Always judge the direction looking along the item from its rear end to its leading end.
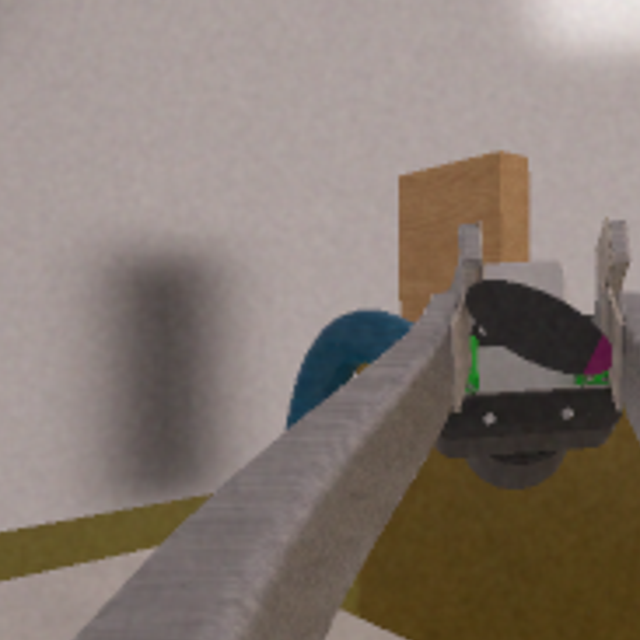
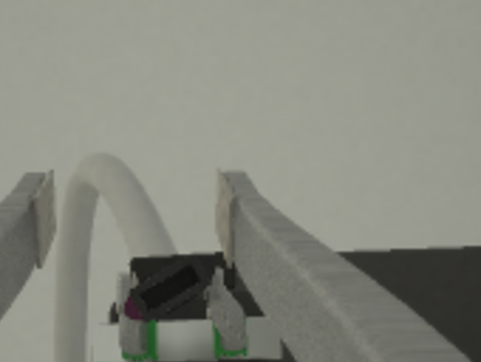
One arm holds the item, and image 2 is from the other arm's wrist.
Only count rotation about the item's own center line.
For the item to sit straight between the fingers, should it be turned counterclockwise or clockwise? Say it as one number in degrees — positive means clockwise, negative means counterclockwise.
-27.4

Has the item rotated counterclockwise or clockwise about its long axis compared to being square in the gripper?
Clockwise
